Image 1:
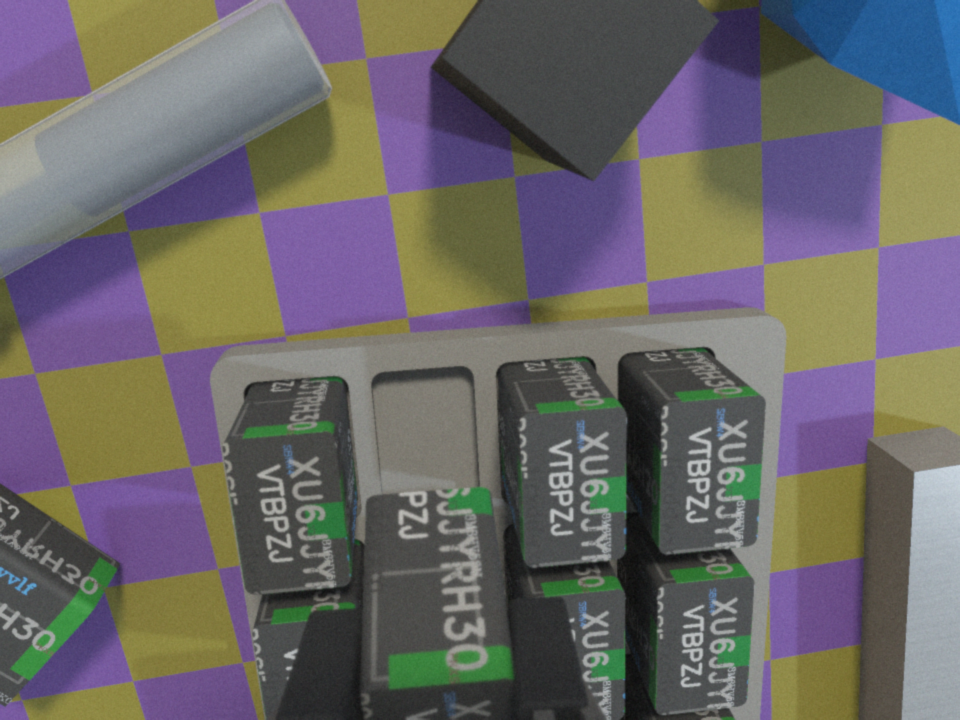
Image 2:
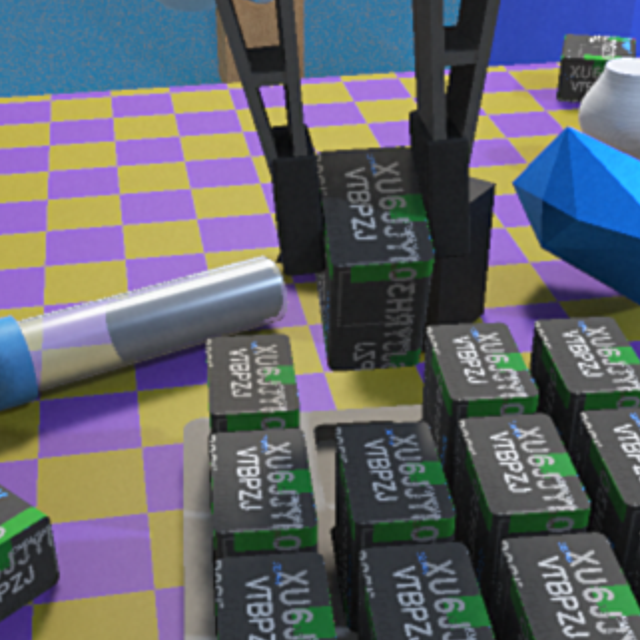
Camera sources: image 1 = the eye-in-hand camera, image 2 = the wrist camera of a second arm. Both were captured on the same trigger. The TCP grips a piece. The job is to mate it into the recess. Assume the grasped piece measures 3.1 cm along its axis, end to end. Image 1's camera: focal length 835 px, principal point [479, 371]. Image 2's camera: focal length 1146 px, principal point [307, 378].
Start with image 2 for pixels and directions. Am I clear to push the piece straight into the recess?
Not yet. Tilt the piece's tail end 20° to the far side, pivoting on its leading end. Shift the piece 2.0 mm to the far side. Then slide it straight in.
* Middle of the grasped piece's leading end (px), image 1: [433, 556]
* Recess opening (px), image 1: [427, 442]
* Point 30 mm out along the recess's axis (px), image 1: [434, 513]
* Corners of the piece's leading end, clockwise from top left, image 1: [364, 495], [491, 485], [492, 608], [382, 617]
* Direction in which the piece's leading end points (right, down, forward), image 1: [-0.09, -0.62, 0.78]
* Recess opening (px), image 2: [363, 462]
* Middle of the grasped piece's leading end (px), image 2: [365, 311]
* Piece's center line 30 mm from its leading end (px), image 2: [372, 206]
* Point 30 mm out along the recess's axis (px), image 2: [366, 350]
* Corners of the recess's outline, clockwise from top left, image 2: [312, 424], [397, 419], [420, 504], [326, 510]
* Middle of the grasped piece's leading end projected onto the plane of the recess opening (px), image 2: [361, 468]
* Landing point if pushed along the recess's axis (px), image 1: [424, 451]
